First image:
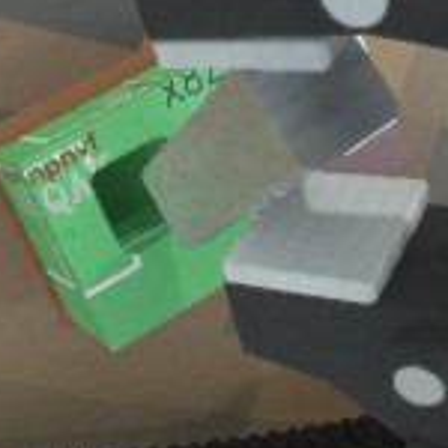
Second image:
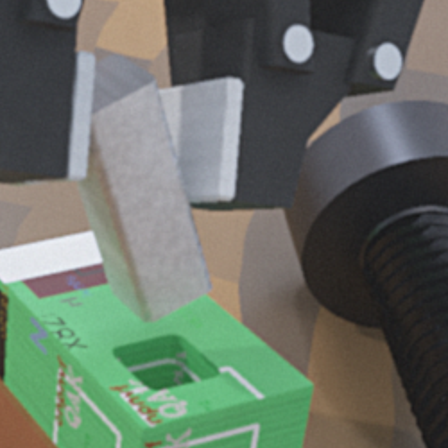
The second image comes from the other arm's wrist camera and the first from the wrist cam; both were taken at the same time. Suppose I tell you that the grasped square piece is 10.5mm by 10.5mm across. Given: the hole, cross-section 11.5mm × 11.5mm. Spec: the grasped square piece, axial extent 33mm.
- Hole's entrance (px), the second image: (165,361)
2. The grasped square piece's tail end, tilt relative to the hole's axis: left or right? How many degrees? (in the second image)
Left, 18°
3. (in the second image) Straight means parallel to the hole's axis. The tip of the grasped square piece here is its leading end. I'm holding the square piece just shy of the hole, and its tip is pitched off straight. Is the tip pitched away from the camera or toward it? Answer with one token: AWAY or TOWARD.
AWAY
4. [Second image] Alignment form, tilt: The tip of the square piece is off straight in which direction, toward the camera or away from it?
The tip is off straight by 10° away from the camera.
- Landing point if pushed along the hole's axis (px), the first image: (166,183)
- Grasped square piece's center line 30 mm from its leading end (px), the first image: (308,98)
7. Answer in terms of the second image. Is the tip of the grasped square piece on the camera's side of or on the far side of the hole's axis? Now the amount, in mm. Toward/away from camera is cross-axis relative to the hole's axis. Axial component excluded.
Far side, 2.3 mm
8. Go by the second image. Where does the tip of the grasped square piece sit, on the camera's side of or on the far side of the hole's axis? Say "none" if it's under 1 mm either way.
Far side
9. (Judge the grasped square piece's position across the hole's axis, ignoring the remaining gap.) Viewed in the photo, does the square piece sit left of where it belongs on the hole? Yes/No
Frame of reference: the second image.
Yes
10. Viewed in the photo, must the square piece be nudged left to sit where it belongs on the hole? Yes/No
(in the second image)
No
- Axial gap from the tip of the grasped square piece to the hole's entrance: 10.1 mm
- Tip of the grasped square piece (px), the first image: (201,190)
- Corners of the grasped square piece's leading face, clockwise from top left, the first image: (137,171), (214,128), (263,208), (186,254)
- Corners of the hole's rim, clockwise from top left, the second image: (106,348), (178,332), (225,374), (151,393)
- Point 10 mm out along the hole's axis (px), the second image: (172,299)
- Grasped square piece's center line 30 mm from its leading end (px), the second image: (105,104)
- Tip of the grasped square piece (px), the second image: (161,289)
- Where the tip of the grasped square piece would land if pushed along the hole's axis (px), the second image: (153,350)
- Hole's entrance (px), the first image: (146,195)
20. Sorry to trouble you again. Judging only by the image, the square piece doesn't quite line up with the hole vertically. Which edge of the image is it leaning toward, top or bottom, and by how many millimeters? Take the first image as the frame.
Top, 1.9 mm
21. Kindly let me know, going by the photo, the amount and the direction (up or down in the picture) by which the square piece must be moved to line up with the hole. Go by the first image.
Down, 1.9 mm
